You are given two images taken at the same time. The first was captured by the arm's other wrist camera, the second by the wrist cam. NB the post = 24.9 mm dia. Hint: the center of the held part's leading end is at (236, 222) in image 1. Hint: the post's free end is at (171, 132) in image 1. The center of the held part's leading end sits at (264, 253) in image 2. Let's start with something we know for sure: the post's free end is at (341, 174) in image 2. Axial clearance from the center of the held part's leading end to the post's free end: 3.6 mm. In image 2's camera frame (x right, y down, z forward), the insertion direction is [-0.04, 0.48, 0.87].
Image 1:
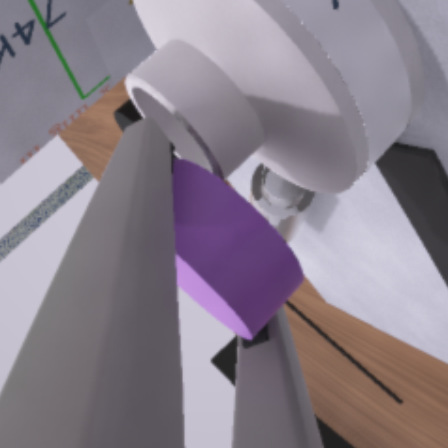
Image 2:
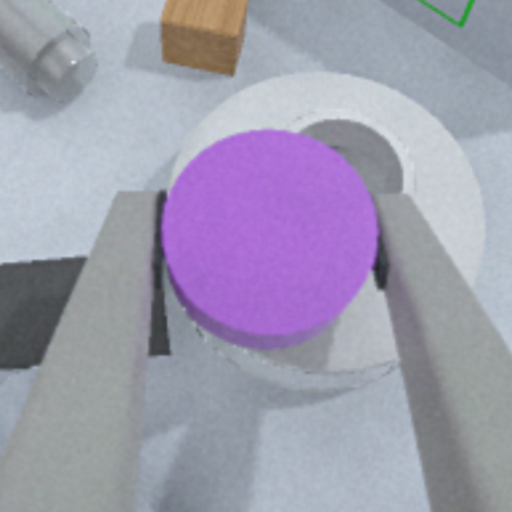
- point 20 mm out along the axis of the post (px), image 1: (84, 209)
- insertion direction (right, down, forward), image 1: [0.72, -0.65, 0.24]
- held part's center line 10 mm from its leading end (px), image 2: (269, 233)
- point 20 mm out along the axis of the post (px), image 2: (362, 114)
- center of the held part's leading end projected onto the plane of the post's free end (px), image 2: (262, 261)
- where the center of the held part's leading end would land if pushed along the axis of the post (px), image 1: (251, 207)
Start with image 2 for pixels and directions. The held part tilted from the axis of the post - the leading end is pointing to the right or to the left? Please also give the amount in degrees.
left, 1°
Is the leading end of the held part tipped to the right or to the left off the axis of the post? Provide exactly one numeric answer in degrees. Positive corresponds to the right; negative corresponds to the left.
-1
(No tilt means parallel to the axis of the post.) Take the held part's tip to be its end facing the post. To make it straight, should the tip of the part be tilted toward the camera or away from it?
The tip should be tilted 4° toward the camera.
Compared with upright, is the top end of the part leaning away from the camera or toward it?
toward
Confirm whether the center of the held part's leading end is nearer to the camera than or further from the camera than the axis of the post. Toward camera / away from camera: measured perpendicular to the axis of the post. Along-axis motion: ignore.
nearer
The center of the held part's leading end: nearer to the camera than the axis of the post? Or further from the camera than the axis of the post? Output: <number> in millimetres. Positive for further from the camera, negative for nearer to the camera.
-18
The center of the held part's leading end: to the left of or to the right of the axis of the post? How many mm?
left, 8 mm
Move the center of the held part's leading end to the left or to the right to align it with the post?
right
